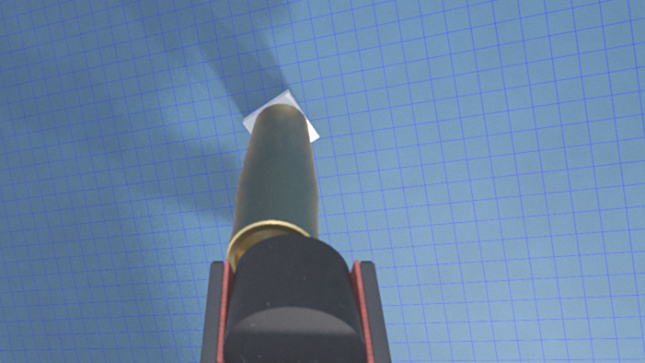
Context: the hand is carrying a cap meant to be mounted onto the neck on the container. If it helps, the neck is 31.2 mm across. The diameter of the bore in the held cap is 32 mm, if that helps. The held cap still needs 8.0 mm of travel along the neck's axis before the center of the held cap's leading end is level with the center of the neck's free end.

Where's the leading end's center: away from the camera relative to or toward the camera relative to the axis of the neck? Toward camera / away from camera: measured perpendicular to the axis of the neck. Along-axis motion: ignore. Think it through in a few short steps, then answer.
Leading end at (291, 279), neck at (273, 263)
Gap along the axis ≈ 8.0 mm
Pushed straight on, it lands at (291, 261)
Its miss has a component of 3.2 px toward the camera
Scale that way ≈ 2.58 px/mm
Offset = 3.2 / 2.58 = 1.2 mm
Answer: toward
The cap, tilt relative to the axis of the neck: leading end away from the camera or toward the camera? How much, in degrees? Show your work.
If it were straight, the cap would be seen about 41° from end-on
It's seen about 47° from end-on
Its rear end leans 47 - 41 = 6° away from the camera, so its leading end points toward the camera
Answer: 6 degrees toward
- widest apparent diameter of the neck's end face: 92 px
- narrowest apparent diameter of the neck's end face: 76 px
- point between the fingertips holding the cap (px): (291, 269)
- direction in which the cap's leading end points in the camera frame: [0.07, -0.39, 0.92]
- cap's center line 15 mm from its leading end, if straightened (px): (292, 320)
